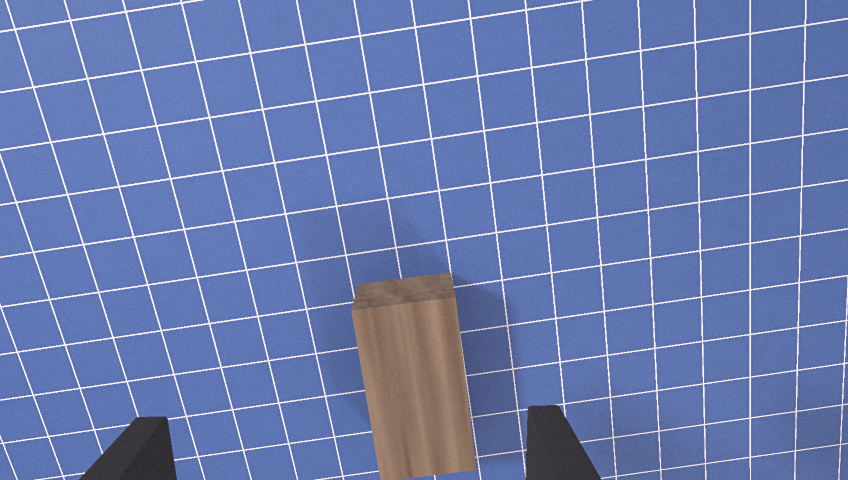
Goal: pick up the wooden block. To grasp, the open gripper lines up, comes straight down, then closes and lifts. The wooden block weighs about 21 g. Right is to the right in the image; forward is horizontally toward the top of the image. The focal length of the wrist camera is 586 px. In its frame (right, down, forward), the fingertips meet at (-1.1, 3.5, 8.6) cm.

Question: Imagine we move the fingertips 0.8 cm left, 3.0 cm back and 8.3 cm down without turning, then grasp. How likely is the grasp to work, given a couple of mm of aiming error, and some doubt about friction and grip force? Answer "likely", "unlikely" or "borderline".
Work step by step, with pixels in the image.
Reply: Open fingertips: (269, 385) and (441, 380)
Their height above the table: 1.5 cm
Way in: a finger hits the wooden block at (456, 355).
Answer: unlikely

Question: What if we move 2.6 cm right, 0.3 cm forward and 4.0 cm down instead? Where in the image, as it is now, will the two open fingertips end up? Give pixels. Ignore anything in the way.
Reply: (374, 347) and (614, 340)
